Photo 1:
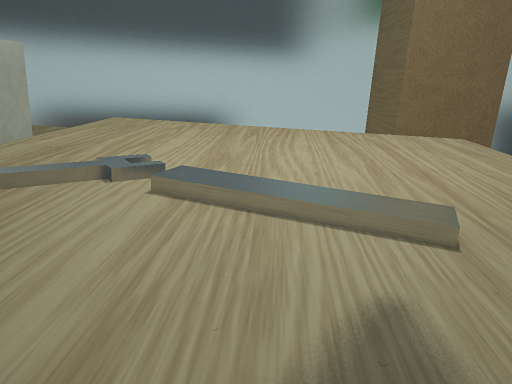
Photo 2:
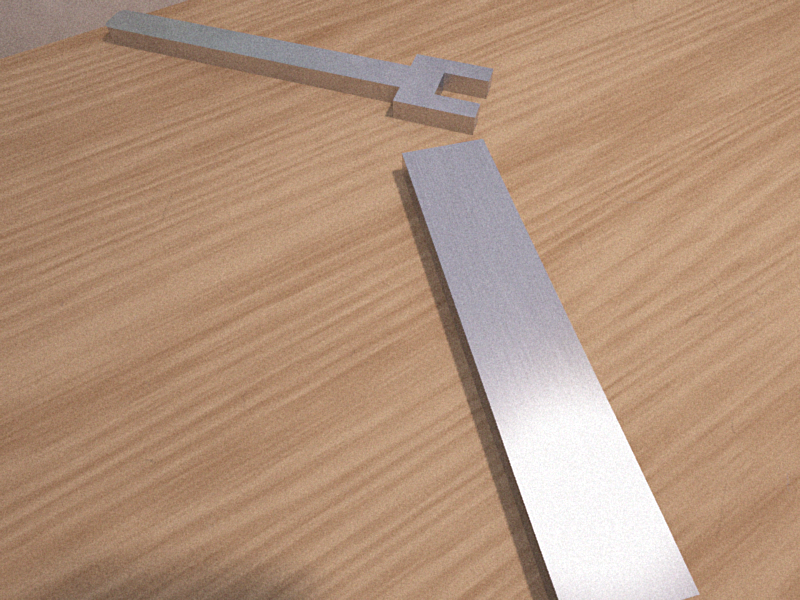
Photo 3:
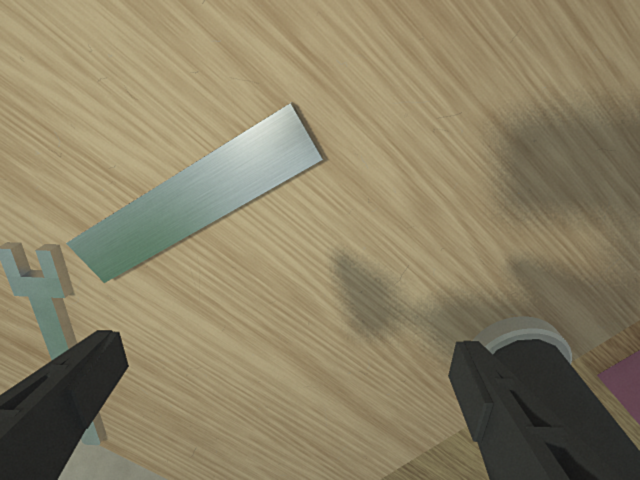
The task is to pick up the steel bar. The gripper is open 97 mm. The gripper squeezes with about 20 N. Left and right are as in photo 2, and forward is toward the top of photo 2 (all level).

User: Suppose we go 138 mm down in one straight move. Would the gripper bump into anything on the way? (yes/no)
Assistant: no
